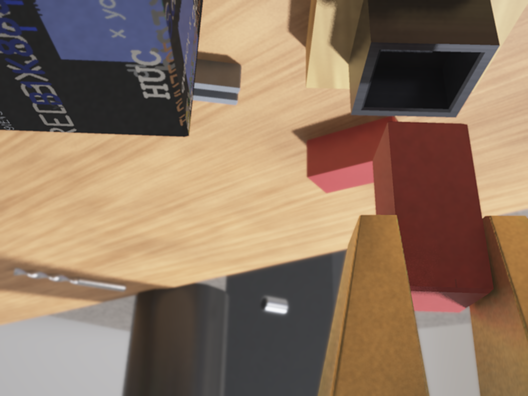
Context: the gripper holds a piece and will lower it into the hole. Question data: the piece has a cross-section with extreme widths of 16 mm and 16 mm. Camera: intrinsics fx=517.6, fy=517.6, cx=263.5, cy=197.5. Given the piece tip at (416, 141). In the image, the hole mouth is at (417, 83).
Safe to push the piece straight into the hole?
Yes. It's lined up and straight, so slide it straight in.

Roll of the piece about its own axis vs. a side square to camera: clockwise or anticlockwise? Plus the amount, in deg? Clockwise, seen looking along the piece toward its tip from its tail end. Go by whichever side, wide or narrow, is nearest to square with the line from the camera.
clockwise, 18.2 degrees
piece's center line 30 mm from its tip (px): (431, 276)
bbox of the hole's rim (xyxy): [363, 51, 481, 111]
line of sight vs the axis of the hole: 53.9 degrees
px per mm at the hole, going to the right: 4.6
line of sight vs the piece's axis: 59.4 degrees
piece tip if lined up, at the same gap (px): (424, 140)
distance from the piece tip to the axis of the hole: 2 mm
